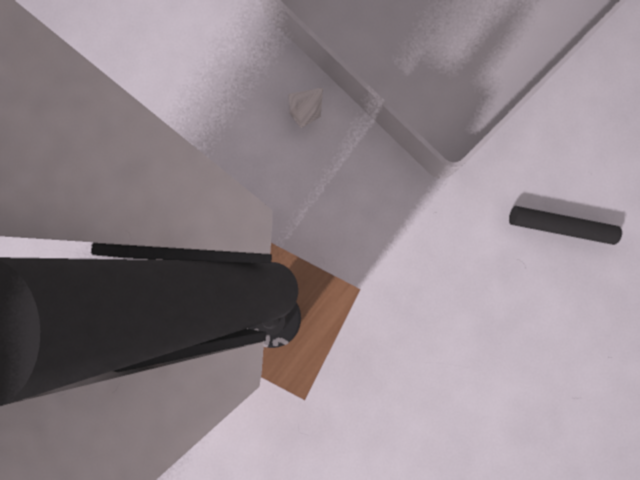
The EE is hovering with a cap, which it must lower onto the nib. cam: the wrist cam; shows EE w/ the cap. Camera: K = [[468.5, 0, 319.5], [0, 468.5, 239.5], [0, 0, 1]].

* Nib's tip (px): [268, 321]
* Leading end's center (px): [271, 290]
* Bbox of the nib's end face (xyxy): [262, 316, 273, 327]
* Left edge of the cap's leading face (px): [245, 289]
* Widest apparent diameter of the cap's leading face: 57 px
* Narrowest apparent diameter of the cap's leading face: 53 px
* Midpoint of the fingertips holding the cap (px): [254, 295]
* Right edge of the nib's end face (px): [273, 321]

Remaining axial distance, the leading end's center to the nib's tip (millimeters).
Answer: Hard to tell from nearly end-on: roughly 0 to 9 mm. A side view would settle it.
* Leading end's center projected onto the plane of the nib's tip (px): [272, 290]

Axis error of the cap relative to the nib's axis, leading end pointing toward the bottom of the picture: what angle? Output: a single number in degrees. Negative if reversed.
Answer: -4.7

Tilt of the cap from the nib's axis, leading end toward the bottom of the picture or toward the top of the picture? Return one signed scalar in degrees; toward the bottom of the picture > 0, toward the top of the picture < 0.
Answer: -4.7

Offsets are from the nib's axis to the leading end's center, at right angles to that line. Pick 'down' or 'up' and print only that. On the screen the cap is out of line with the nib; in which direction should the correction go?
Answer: down

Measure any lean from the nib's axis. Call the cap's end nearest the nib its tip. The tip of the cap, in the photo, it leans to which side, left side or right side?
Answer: right

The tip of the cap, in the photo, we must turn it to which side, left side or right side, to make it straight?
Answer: left
